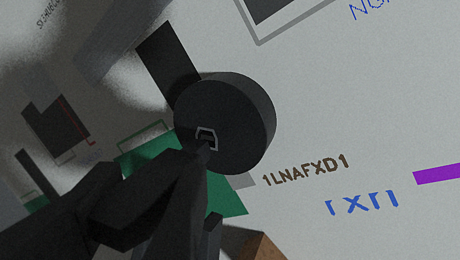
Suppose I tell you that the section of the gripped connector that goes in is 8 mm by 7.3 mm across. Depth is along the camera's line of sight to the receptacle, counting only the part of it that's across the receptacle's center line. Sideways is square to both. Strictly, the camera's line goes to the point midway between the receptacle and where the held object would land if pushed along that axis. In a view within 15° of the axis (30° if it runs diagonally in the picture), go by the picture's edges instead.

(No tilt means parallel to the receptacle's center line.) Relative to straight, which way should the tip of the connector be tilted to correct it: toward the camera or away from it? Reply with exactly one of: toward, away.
toward
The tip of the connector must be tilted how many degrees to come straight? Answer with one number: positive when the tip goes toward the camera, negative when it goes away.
+3°
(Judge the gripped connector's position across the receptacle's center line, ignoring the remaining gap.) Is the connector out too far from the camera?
No
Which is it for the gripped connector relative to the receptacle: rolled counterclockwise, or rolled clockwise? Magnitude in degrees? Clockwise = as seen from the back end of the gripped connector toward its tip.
0°
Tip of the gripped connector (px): [201, 147]
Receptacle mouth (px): [206, 138]
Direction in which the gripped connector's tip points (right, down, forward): [0.37, -0.37, 0.85]
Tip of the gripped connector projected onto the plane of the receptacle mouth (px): [212, 137]
